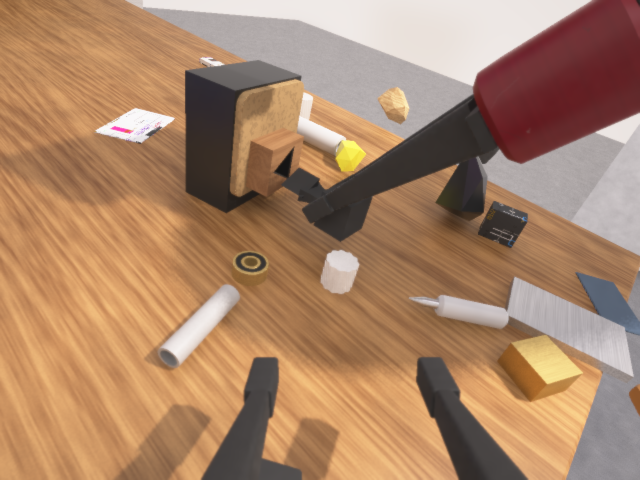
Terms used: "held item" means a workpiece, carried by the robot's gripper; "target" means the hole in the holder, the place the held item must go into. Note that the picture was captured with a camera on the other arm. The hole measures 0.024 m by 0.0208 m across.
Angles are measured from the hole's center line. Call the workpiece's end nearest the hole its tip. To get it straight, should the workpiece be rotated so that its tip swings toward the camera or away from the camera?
Toward the camera
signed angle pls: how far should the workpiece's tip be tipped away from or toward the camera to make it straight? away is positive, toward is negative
-7°
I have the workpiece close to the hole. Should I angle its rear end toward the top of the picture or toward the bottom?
Top
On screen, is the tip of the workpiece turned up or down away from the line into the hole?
up
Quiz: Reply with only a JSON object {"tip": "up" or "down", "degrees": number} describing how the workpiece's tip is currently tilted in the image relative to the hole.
{"tip": "up", "degrees": 4}
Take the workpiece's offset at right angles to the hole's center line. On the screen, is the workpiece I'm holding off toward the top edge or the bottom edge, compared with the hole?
bottom
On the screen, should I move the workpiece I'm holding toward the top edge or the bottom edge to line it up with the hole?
top
